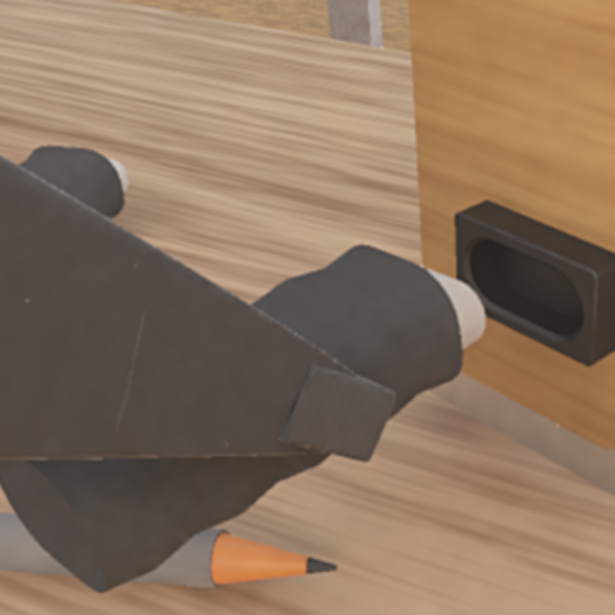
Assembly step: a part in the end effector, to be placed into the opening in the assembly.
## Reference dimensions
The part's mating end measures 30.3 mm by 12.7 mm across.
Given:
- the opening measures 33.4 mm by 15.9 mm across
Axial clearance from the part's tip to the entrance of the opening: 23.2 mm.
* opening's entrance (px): (521, 289)
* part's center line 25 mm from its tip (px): (337, 350)
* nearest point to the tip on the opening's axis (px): (444, 330)
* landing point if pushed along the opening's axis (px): (511, 257)
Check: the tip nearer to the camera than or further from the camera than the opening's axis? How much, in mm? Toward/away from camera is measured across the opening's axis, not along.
2.0 mm nearer
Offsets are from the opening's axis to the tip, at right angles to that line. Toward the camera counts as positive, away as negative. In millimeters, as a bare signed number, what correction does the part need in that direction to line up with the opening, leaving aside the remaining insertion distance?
-2.0
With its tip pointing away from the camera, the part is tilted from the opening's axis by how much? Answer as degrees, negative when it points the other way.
-1
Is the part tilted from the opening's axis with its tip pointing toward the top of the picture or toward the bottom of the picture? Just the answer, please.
up
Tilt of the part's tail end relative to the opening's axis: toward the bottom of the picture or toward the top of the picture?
down
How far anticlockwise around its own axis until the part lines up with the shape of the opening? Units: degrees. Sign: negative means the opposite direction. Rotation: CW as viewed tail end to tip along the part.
-3
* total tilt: 2°
